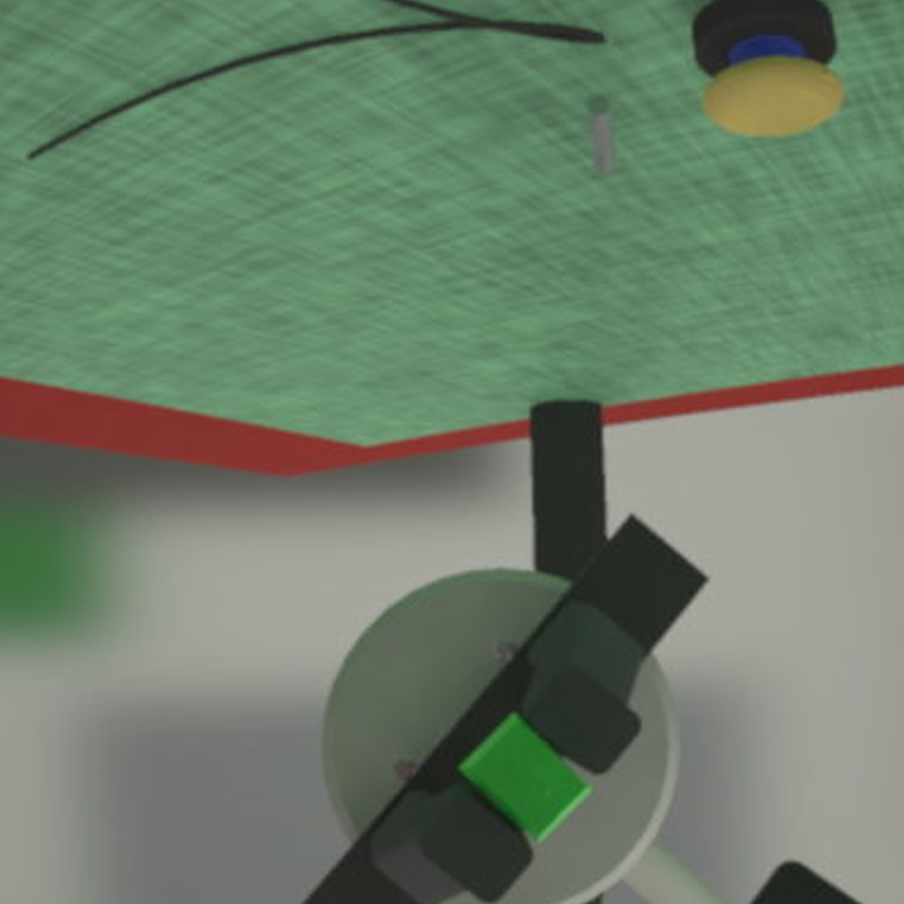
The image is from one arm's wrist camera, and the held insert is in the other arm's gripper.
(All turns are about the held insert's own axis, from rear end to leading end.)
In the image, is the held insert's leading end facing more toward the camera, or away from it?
Toward
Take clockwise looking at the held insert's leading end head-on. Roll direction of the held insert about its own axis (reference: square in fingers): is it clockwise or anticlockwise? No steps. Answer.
Clockwise
